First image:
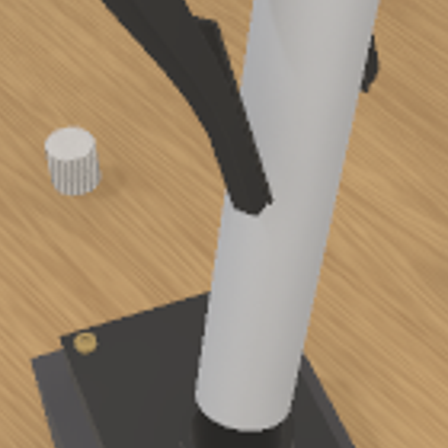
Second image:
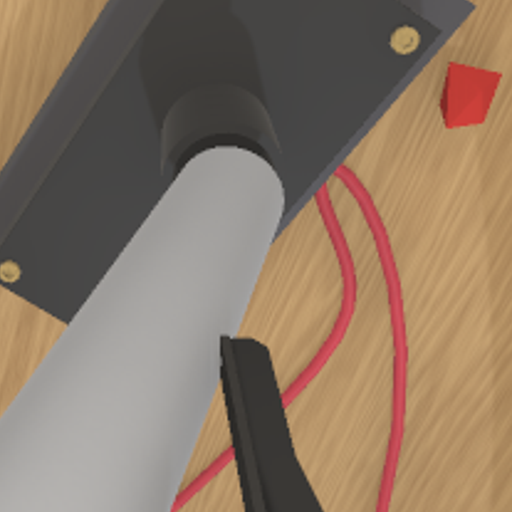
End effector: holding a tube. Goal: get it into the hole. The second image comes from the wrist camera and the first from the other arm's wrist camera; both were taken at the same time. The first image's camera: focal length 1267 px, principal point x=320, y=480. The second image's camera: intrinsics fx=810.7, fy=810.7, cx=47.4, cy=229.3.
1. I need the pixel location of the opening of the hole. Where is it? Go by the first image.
x=237, y=429
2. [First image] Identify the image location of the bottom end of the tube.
x=243, y=397
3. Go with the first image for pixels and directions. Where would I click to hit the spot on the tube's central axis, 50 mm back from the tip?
x=280, y=193
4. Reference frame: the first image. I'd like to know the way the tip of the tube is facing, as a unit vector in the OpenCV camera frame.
[-0.18, 0.70, 0.69]
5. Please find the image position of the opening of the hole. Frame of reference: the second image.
x=223, y=181
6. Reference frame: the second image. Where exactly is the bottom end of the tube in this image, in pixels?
x=228, y=198
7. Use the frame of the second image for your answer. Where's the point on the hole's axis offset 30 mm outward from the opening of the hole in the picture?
x=234, y=249
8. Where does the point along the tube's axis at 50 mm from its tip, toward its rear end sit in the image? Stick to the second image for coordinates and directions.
x=155, y=331
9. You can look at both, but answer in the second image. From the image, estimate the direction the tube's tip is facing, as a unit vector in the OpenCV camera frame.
[0.38, -0.40, 0.83]
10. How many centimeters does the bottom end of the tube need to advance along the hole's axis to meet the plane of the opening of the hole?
1.3 cm
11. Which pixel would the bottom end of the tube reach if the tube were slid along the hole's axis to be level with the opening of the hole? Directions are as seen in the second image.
x=224, y=172
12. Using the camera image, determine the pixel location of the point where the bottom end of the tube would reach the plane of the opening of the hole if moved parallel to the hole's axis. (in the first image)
x=245, y=434
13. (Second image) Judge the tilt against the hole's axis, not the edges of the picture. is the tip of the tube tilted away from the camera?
yes
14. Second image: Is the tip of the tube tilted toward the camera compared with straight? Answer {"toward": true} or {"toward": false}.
{"toward": false}
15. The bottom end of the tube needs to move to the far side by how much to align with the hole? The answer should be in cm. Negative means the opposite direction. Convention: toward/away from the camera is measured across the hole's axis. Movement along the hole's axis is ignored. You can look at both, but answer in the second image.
+0.2
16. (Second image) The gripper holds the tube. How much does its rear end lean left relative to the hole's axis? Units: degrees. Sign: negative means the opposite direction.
+14
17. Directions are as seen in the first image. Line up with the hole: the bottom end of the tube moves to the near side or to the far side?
Far side
